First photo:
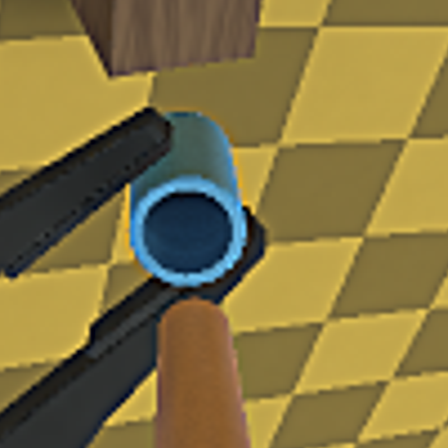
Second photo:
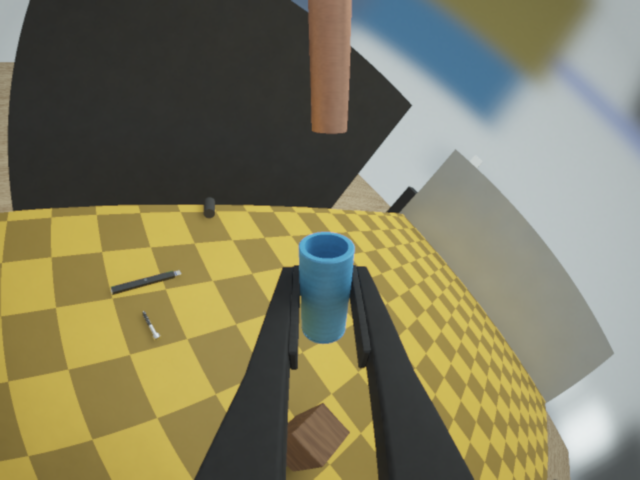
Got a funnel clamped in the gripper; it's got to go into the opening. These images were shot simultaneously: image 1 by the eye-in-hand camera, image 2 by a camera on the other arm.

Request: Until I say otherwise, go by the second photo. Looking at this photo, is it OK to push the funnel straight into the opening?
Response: Yes. It's lined up and straight, so push it straight in.
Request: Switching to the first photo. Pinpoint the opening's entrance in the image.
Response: [187, 232]
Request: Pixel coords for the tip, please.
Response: [194, 331]
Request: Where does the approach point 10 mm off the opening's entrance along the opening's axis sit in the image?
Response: [189, 257]
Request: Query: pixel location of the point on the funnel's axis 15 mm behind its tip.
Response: [198, 388]
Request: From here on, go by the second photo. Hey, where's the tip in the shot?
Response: [329, 130]
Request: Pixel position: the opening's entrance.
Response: [326, 245]
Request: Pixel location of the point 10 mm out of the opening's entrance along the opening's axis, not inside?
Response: [327, 215]
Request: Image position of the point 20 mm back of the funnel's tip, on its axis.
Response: [329, 51]
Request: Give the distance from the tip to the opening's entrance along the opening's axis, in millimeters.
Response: 34.0
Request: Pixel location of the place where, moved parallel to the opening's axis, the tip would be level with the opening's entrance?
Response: [326, 245]
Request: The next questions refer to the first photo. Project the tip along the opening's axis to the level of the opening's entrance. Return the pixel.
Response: [187, 232]
